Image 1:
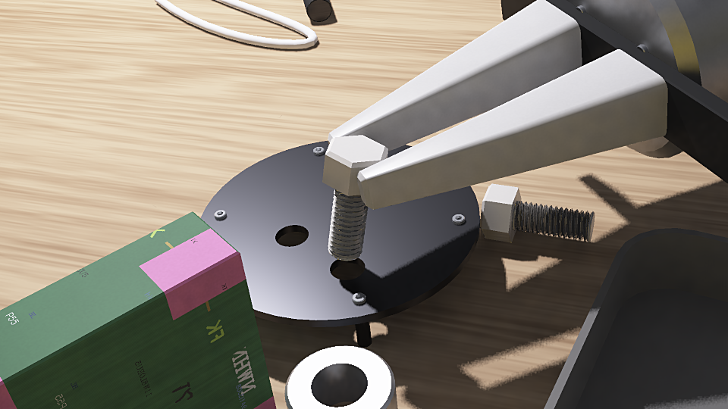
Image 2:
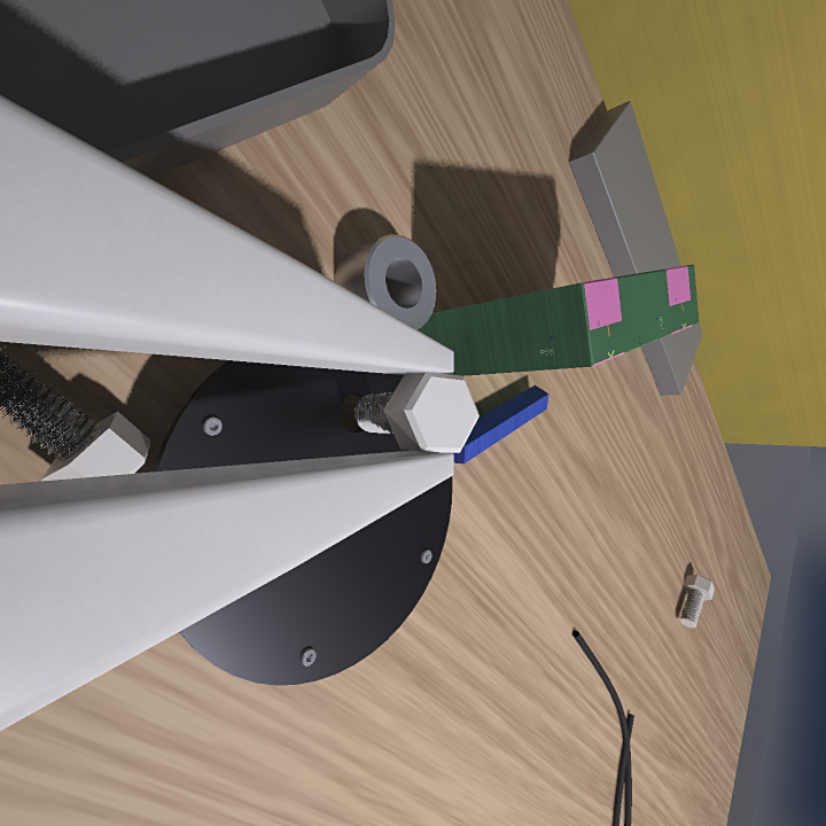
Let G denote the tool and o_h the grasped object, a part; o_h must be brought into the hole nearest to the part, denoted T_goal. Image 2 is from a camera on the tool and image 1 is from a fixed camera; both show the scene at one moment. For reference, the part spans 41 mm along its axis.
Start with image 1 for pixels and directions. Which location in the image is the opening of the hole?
[347, 268]
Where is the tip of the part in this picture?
[344, 251]
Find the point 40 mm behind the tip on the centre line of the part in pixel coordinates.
[357, 149]
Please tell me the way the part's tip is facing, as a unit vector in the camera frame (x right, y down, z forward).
[-0.11, 0.84, 0.54]
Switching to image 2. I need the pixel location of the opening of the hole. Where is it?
[356, 413]
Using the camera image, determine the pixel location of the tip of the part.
[371, 413]
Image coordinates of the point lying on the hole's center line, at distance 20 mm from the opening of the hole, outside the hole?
[397, 413]
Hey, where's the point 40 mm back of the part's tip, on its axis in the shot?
[445, 413]
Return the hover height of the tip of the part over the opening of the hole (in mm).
7.8 mm
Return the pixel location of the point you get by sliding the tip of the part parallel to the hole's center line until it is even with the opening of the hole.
[356, 413]
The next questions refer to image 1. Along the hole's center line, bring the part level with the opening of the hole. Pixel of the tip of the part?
[347, 268]
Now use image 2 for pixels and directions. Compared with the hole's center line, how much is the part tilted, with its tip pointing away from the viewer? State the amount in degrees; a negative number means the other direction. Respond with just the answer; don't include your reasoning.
12.8
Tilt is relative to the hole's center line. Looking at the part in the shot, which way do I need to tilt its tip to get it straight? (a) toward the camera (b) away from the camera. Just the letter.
a
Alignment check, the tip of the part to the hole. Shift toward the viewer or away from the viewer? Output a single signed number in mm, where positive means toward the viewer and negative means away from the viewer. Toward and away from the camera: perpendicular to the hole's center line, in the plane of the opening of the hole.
0.1
